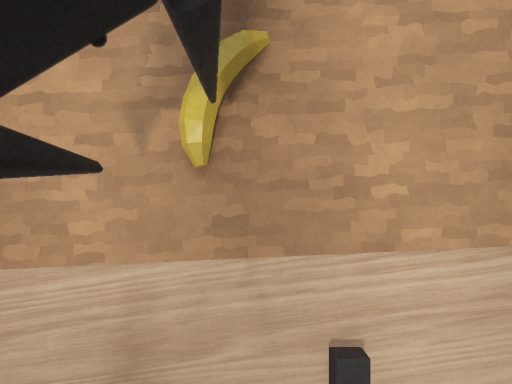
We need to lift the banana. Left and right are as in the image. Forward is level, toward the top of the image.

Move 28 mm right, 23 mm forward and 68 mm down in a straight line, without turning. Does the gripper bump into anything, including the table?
No.
